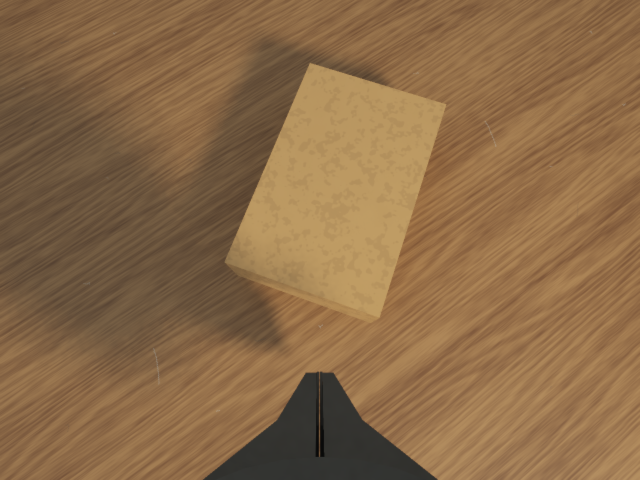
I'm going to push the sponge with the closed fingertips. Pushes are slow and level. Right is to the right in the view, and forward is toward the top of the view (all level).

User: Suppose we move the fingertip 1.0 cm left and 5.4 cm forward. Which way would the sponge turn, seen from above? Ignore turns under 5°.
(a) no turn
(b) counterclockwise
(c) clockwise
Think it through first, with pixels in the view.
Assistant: The push goes from (319, 388) to (296, 256).
In the view, it goes mostly up.
The center of mass is at (340, 191). Projected to the push's height, it's at (340, 184).
The push's line passes left of the center of mass.
Pushing up, left of the center of mass, turns it clockwise.
Answer: c
